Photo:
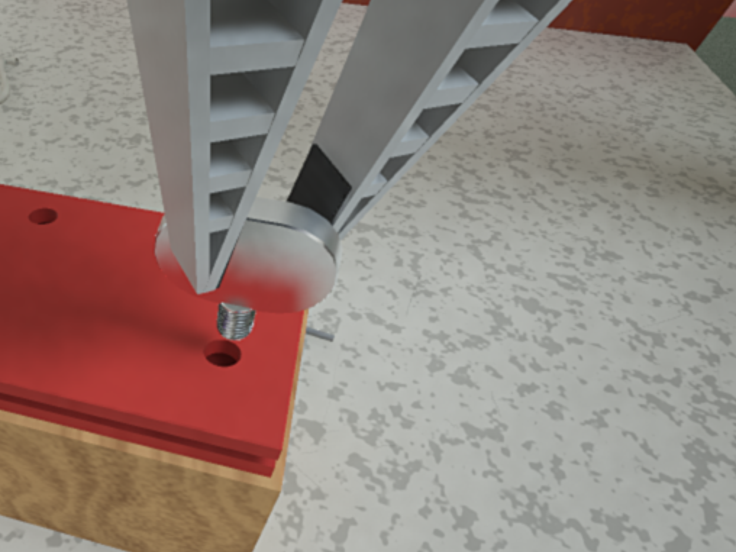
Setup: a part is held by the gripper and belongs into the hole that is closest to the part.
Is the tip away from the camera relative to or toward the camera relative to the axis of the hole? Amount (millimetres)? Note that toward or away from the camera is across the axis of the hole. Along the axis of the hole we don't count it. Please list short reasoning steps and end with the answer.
Tip at (234, 326), hole at (222, 353)
Gap along the axis ≈ 8.0 mm
Pushed straight in, it lands at (229, 351)
Its miss has a component of 2.5 px away from the camera
Scale that way ≈ 3.1 px/mm
Offset = 2.5 / 3.1 = 0.8 mm
=> Away, 0.8 mm
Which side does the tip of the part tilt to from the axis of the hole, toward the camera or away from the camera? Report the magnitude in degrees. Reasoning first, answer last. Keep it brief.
Tip at (234, 326)
30 mm back along its center line: (250, 221)
If it were straight, that would be at (258, 194)
The difference has a component of 23.4 px toward the camera
At about 3.29 px/mm, that's 23.4 / 3.29 = 7.1 mm
Its upper end leans asin(7.1 / 30) = 14° that way, so its tip points away from the camera
=> Away, 14°
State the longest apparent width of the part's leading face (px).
35 px
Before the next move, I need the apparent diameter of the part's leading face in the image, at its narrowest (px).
29 px
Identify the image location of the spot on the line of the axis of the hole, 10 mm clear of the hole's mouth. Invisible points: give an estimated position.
(227, 320)
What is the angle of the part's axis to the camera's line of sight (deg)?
34°
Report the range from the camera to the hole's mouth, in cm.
11.1 cm
